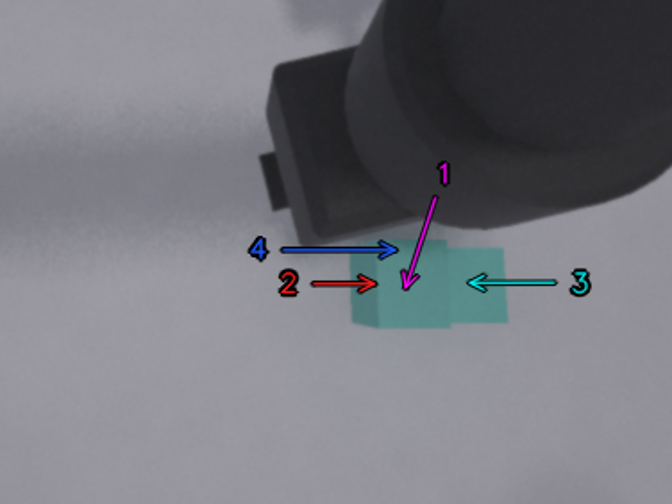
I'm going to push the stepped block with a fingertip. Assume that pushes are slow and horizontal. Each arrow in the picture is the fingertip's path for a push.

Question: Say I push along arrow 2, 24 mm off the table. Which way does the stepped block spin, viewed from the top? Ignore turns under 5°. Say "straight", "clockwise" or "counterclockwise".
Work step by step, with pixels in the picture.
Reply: The push goes from (313, 283) to (374, 283).
In the picture, it goes mostly right.
The center of mass is at (409, 284).
The push's line passes through the center of mass.
Pushing right, through the center of mass, slides it with almost no turn.
Answer: straight
